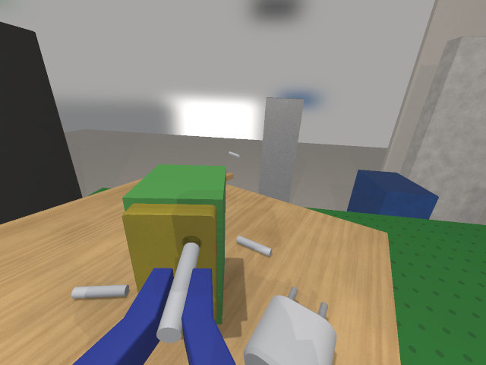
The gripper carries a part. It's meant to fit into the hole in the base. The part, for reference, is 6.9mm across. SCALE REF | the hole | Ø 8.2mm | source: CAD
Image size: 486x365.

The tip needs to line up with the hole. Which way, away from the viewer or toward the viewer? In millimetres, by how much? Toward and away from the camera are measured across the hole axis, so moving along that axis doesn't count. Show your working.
Tip at (191, 248), hole at (191, 244)
Gap along the axis ≈ 3.0 mm
Pushed straight in, it lands at (192, 244)
Its miss has a component of 0.3 px toward the viewer
Scale that way ≈ 1.79 px/mm
Offset = 0.3 / 1.79 = 0.2 mm
Final answer: Away, 0.2 mm
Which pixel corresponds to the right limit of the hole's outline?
(200, 246)
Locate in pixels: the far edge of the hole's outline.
(189, 251)
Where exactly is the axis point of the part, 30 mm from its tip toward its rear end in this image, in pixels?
(172, 321)
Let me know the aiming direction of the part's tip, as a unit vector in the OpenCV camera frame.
[-0.03, -0.38, 0.92]
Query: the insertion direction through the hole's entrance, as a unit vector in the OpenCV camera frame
[-0.03, -0.37, 0.93]
